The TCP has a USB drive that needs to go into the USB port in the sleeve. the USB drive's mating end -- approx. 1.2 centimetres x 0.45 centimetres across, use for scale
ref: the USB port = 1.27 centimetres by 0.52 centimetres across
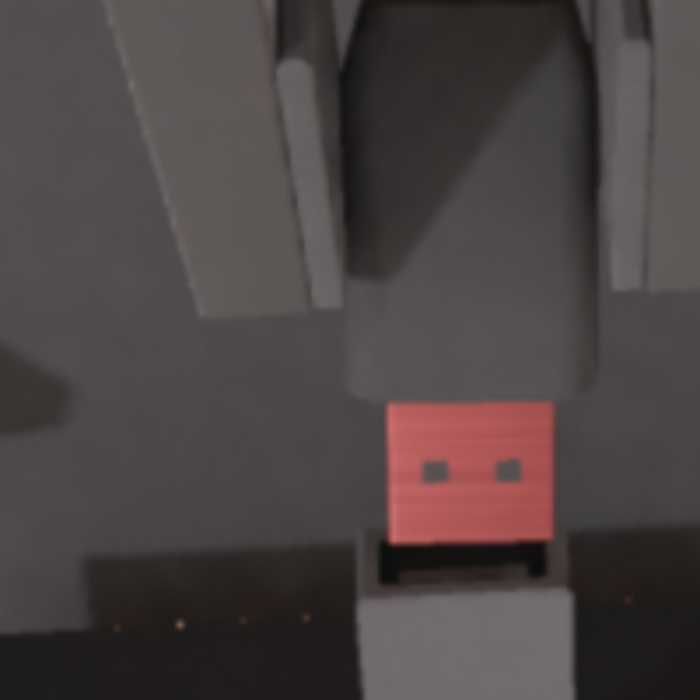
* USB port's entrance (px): (462, 558)
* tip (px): (471, 531)
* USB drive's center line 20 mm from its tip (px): (470, 274)
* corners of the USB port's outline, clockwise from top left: (377, 539), (544, 530), (548, 577), (377, 587)
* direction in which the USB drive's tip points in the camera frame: [0.00, 0.96, 0.28]
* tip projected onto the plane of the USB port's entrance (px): (472, 559)
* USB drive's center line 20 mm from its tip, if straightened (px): (461, 317)

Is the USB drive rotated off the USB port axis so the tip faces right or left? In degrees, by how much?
2.2° left

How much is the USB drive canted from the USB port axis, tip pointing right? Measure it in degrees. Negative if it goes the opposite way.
-2.2

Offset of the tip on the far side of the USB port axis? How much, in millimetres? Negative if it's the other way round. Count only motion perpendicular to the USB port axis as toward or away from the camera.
-0.2

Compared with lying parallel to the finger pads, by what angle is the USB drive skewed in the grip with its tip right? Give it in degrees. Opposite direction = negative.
-3.0

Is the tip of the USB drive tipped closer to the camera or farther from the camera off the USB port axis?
closer

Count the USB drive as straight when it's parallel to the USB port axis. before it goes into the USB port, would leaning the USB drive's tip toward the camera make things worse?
yes

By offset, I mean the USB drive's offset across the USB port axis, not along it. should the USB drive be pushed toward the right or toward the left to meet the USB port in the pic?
toward the left

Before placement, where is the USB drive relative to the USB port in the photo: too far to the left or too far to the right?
It's too far to the right.
